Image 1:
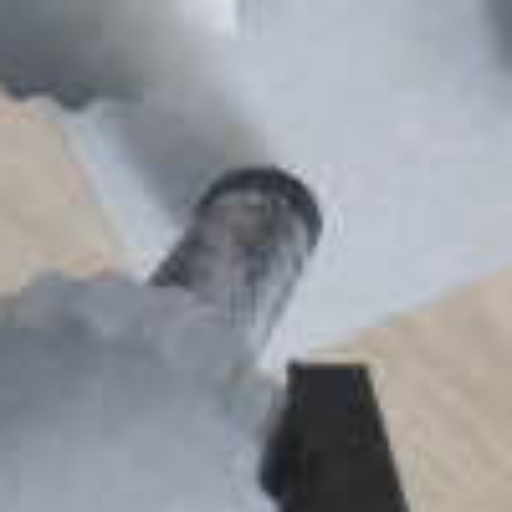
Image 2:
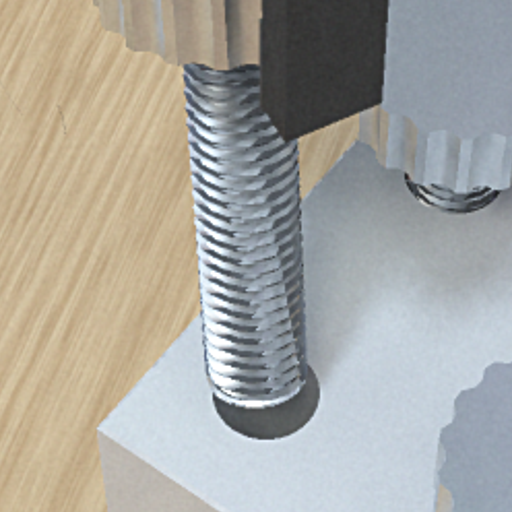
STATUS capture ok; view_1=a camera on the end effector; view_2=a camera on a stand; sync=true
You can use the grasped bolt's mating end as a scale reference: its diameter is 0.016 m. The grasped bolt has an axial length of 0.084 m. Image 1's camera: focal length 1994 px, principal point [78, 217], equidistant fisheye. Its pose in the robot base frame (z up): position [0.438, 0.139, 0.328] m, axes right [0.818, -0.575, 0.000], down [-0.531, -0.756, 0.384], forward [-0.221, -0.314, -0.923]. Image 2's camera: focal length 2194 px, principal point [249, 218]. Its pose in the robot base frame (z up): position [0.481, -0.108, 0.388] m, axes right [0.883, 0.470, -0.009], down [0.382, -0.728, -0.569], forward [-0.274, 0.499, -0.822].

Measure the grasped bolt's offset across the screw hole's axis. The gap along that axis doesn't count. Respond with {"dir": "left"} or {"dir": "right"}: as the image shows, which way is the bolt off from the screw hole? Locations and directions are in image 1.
{"dir": "left"}

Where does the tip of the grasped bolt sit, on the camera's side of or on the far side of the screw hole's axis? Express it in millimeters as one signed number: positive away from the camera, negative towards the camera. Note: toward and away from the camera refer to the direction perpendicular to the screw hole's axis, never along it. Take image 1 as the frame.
0.8

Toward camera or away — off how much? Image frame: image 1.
0.8 mm away from the camera.

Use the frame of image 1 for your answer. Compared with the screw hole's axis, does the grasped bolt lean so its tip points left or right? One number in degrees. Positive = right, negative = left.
14

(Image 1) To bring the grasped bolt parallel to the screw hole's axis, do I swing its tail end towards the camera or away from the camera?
away
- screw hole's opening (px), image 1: [257, 226]
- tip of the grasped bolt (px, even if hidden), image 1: [252, 247]
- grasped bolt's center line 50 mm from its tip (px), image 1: [158, 384]
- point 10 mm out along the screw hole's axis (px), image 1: [264, 257]
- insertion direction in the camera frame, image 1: [0.00, -0.38, 0.92]
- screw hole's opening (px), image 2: [266, 392]
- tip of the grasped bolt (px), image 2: [256, 375]
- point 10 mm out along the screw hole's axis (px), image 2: [265, 359]
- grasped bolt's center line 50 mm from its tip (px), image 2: [242, 112]
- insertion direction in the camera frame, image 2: [0.01, 0.57, 0.82]
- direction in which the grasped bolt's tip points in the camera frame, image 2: [0.04, 0.78, 0.62]
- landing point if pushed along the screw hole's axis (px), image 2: [256, 390]
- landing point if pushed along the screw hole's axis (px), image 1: [249, 233]

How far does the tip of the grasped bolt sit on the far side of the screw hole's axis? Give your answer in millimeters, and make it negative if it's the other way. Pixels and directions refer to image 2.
0.5

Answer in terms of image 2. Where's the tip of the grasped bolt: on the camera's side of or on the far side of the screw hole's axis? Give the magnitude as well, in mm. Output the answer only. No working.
far side, 0.5 mm
